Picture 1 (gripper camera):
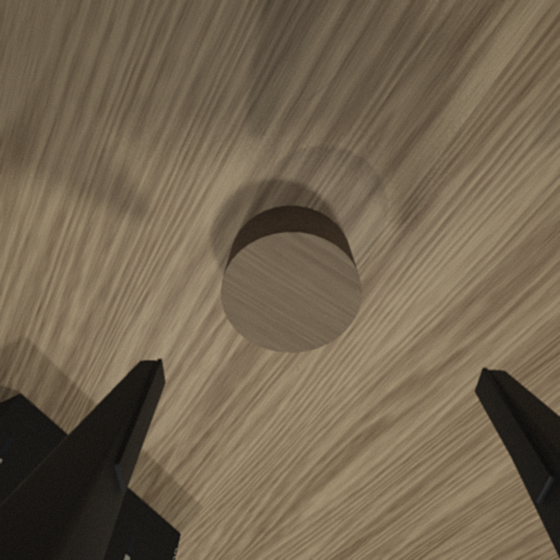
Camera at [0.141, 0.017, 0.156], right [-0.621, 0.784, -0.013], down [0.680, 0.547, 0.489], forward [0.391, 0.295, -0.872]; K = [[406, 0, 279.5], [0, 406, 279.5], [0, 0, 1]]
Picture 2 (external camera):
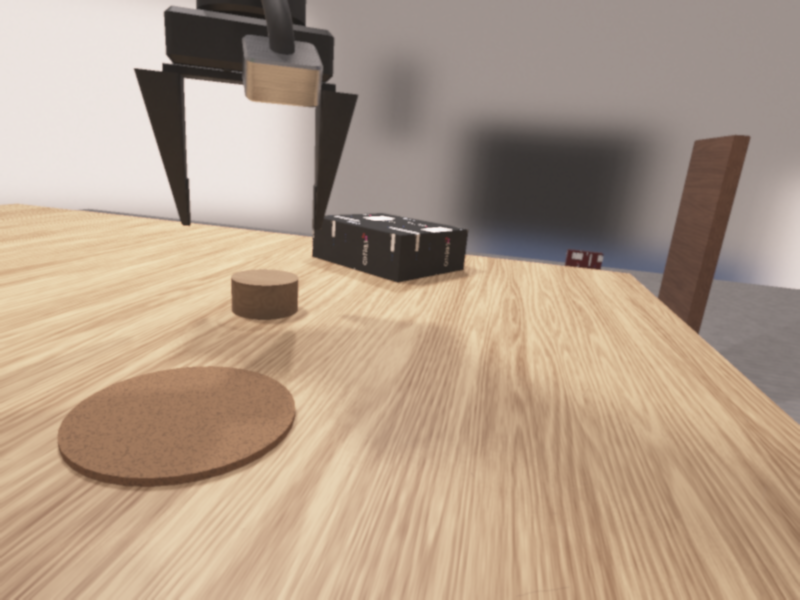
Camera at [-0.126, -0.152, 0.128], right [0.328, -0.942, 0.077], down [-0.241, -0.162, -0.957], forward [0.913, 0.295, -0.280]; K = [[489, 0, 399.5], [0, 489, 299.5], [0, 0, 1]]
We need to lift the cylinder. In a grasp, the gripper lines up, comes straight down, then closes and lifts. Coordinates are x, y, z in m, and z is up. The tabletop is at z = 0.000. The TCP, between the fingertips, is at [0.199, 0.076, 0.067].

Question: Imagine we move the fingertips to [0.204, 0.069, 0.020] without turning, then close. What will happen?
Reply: It's held firmly, and lifts cleanly.
